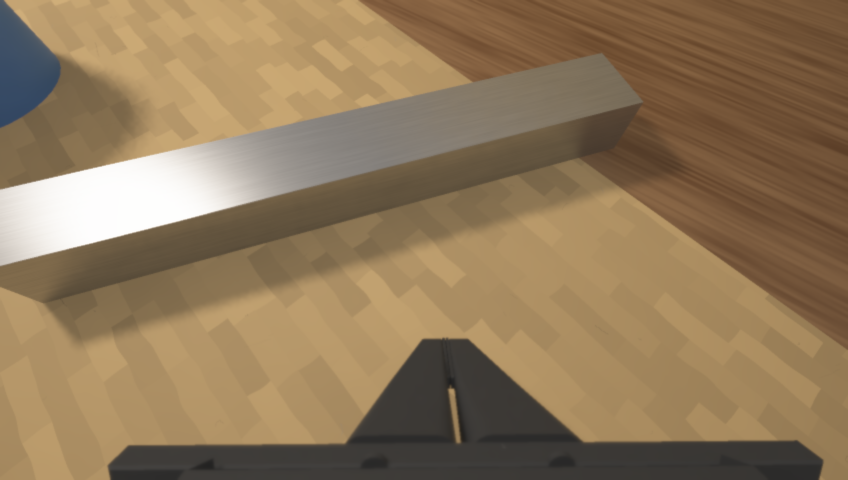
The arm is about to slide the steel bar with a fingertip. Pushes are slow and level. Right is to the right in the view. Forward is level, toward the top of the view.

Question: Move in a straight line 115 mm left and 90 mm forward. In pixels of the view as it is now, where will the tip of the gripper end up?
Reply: (192, 146)

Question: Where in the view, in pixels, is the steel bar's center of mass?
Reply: (347, 167)

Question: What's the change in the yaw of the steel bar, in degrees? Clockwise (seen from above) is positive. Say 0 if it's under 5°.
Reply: 21

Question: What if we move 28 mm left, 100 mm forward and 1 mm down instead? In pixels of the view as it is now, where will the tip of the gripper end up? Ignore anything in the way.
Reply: (381, 132)
